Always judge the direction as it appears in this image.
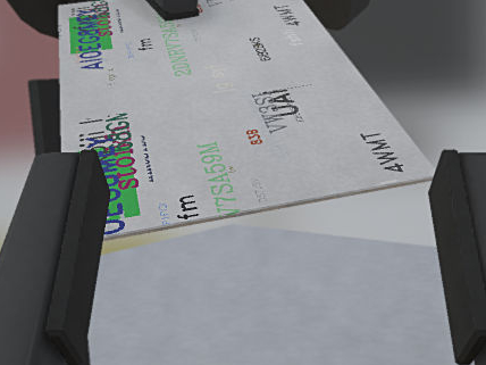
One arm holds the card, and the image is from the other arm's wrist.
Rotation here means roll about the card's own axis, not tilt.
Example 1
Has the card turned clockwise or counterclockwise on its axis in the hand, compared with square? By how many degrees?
counterclockwise, 6.7°
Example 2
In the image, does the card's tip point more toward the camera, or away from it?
toward
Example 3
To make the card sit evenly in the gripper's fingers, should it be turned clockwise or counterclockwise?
clockwise
